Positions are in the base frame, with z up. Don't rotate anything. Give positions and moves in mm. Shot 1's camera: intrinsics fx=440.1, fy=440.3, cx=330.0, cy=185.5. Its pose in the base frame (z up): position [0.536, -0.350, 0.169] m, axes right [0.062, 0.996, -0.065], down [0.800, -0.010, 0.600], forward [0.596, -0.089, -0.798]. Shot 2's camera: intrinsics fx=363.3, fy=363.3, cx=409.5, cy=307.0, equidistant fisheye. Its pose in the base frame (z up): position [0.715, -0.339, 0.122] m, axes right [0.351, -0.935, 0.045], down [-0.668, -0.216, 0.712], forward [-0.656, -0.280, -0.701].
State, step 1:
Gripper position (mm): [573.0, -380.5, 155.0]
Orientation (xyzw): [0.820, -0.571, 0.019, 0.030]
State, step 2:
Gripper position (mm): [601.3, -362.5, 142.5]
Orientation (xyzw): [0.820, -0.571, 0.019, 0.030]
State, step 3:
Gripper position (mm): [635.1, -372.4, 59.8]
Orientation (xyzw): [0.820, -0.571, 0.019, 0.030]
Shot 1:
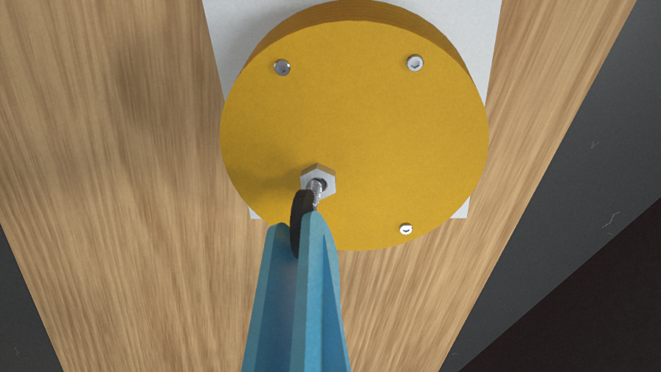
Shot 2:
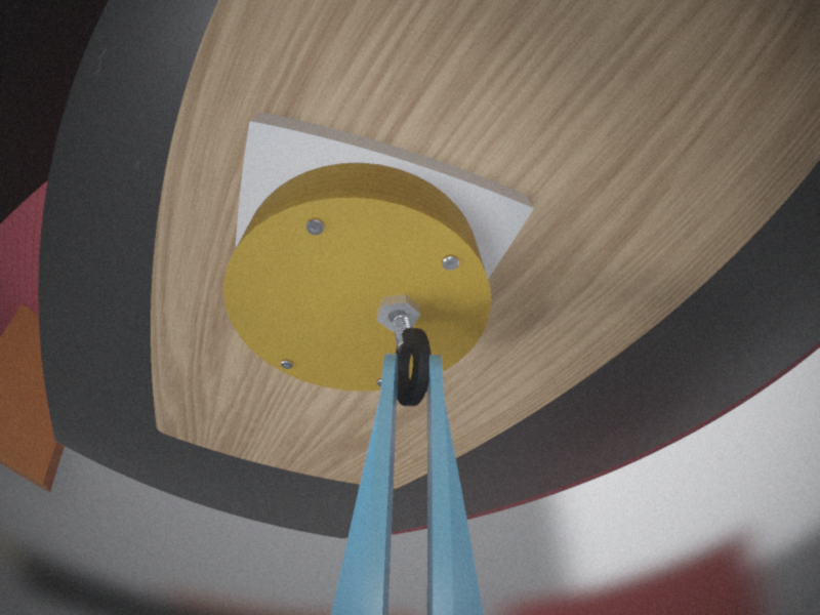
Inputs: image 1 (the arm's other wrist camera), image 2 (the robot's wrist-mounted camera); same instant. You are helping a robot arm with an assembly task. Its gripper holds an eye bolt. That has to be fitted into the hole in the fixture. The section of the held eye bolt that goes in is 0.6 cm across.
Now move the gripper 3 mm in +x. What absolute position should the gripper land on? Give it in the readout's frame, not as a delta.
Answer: [638.1, -372.4, 59.8]
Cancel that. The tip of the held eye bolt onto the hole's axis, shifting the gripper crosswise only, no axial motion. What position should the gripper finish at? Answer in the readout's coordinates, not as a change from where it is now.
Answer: [635.5, -371.2, 59.8]
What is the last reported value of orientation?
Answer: [0.820, -0.571, 0.019, 0.030]
